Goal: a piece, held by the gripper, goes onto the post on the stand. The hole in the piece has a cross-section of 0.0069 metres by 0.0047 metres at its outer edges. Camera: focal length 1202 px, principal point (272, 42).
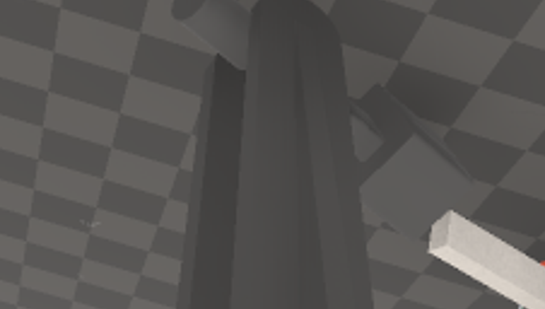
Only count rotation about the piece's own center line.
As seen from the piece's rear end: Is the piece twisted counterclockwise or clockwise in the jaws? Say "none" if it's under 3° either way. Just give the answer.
counterclockwise
